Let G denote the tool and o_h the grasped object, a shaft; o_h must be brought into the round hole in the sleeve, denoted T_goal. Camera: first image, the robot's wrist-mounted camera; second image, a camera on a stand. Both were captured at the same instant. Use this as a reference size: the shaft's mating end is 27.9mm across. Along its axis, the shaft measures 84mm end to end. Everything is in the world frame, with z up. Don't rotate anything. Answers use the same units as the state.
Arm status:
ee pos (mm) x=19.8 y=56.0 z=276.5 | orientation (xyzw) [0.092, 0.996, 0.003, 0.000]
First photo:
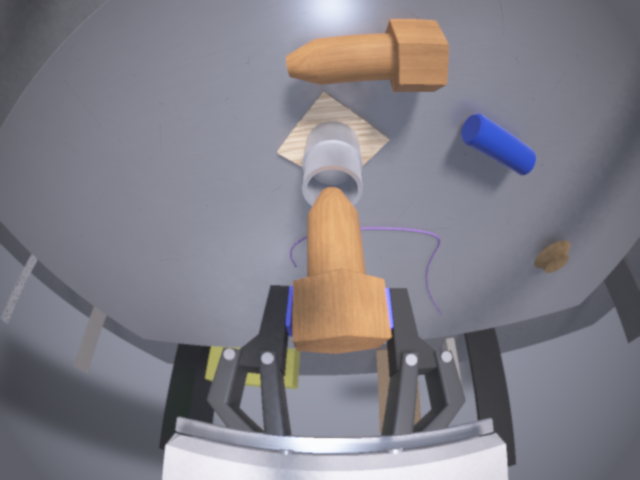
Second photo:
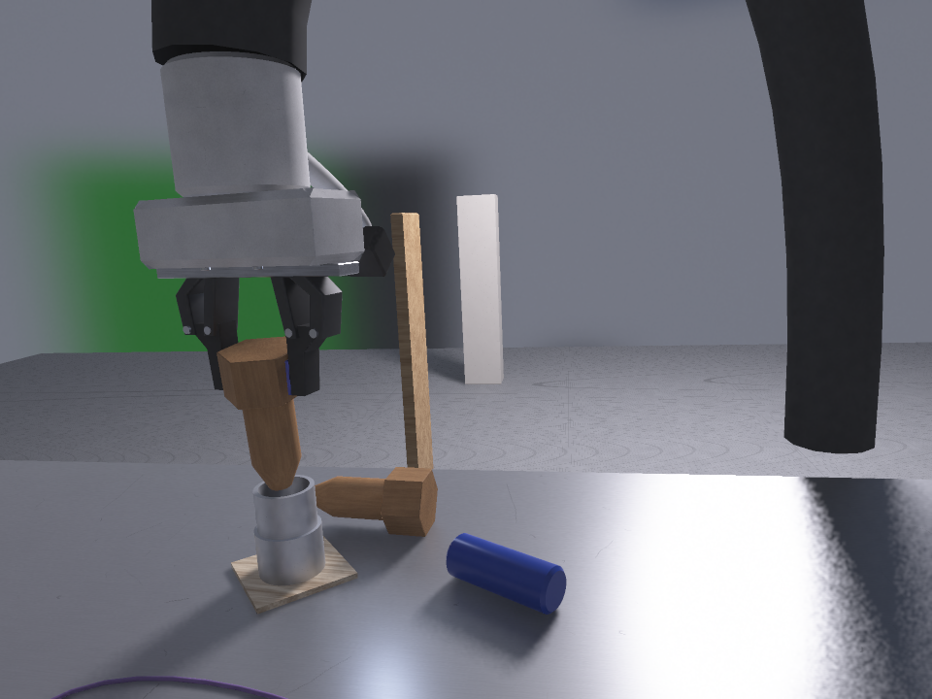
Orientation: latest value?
[0.092, 0.996, 0.003, 0.000]
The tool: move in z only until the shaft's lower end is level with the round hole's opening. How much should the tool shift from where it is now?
x=0.0 y=0.0 z=-2.1
